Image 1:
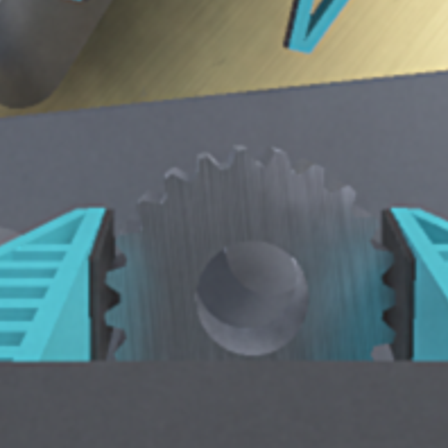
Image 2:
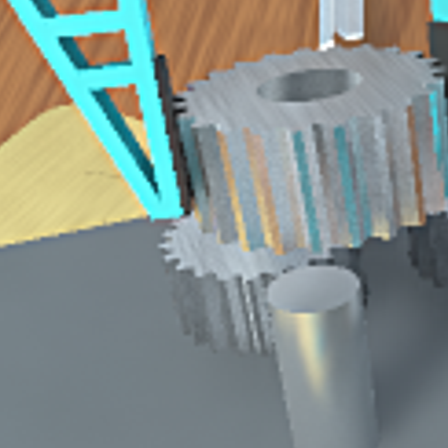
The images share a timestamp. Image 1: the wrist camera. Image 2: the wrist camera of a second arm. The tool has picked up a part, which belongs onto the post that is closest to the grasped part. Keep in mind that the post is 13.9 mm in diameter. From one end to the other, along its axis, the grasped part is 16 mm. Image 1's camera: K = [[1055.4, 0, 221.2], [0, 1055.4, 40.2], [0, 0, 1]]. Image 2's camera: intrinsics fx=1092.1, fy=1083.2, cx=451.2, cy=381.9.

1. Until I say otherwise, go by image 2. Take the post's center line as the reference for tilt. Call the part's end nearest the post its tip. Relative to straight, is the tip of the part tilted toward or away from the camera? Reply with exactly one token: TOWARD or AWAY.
TOWARD

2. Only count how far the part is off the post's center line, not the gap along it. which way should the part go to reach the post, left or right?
left

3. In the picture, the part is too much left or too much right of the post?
Too much right

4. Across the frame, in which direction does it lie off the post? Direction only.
right

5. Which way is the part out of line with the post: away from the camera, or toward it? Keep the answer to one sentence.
It is out of line away from the camera.
